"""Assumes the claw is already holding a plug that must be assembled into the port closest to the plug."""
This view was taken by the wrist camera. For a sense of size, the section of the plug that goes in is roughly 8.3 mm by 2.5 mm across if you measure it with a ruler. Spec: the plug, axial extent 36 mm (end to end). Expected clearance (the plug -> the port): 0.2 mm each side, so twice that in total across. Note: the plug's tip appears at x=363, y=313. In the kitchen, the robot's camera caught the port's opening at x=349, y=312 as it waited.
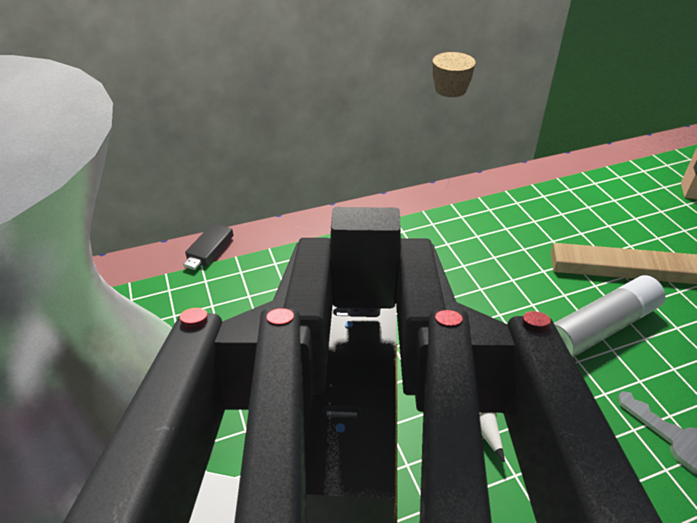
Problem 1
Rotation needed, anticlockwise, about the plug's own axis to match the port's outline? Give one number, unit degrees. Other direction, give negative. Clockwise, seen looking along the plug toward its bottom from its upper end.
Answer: -2
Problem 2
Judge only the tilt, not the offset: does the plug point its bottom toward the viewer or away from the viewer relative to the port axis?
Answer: Away
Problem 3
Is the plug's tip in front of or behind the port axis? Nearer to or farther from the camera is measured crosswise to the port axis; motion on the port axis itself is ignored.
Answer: In front
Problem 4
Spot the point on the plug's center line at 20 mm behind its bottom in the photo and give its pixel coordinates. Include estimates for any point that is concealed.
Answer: x=364, y=265
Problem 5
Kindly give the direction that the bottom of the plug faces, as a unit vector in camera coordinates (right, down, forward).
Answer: [0.00, 0.61, 0.80]
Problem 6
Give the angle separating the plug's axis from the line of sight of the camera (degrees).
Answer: 32
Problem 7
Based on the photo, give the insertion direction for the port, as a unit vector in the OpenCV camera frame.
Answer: [0.01, 0.73, 0.69]
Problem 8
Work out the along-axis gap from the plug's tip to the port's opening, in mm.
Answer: 1.7
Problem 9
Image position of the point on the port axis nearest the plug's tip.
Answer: x=349, y=307
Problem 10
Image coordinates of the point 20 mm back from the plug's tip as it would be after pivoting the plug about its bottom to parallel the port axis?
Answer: x=364, y=254
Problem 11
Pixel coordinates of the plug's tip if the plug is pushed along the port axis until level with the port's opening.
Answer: x=363, y=317
